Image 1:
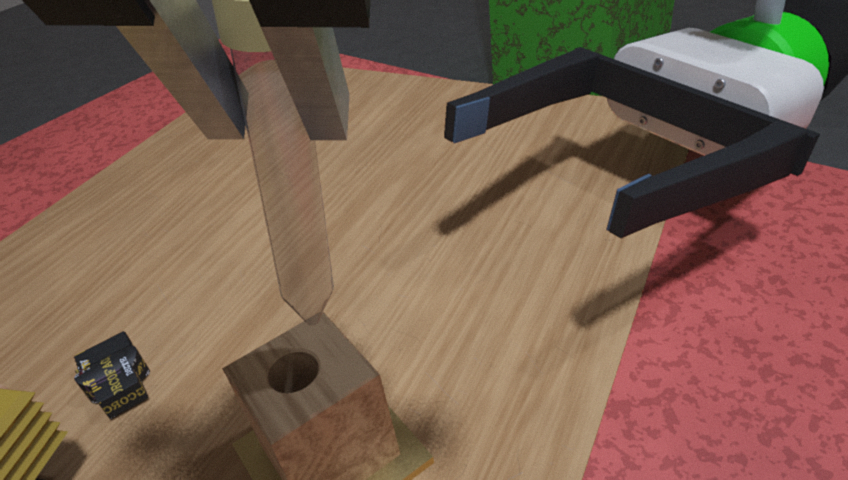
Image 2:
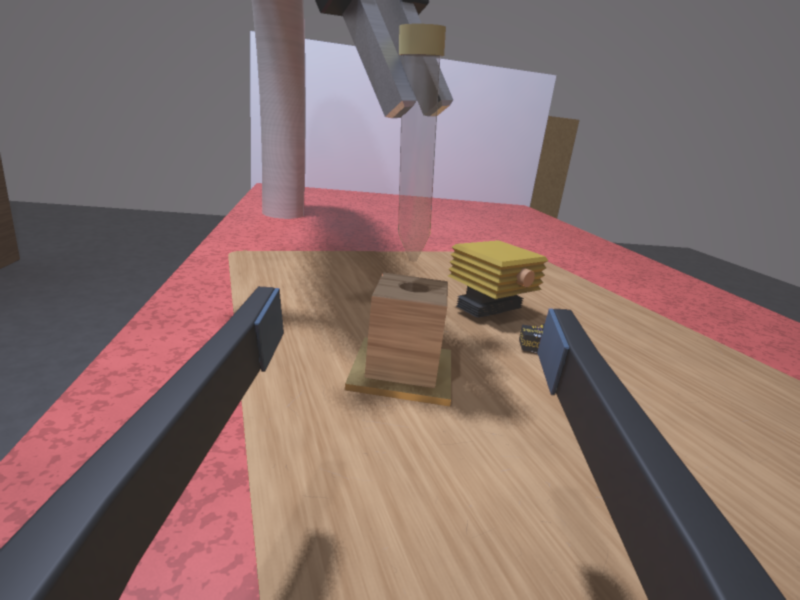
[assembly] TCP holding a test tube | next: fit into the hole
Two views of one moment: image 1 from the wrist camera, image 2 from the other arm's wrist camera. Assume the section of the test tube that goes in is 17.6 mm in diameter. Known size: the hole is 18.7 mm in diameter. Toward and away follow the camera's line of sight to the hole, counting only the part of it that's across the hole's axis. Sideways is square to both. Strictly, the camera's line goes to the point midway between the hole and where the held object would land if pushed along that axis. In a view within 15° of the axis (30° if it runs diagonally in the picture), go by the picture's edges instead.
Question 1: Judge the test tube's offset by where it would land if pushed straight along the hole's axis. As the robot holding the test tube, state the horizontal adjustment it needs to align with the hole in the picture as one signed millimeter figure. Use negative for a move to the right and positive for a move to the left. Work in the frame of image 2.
-3 mm
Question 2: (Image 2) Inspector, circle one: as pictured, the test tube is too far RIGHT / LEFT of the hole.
Left
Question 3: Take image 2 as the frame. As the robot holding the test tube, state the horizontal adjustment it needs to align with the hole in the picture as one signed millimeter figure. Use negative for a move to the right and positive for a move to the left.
-3 mm
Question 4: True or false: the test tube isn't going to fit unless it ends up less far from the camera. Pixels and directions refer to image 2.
False
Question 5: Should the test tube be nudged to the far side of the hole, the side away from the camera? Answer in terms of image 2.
Yes
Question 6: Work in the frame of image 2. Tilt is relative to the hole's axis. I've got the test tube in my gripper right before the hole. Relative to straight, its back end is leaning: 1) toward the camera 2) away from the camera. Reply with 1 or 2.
1
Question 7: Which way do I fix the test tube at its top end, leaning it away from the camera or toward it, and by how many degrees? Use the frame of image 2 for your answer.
Away from the camera, 5°
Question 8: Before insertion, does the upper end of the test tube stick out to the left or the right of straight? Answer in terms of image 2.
left
